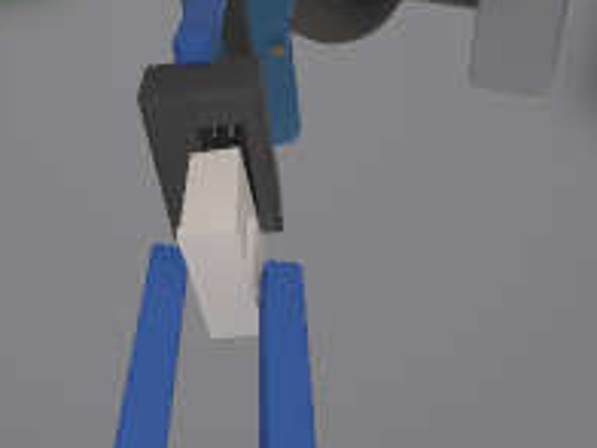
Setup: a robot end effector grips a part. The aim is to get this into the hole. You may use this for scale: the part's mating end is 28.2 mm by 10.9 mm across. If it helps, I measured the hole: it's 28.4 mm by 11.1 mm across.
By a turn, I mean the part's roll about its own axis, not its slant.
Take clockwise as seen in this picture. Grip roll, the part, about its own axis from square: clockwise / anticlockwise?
Anticlockwise
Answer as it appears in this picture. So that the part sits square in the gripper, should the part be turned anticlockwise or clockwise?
Clockwise
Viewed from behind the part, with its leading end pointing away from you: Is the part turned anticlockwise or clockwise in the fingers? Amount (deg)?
20 degrees anticlockwise
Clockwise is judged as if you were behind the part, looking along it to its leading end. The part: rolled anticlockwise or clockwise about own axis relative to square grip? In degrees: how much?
20 degrees anticlockwise
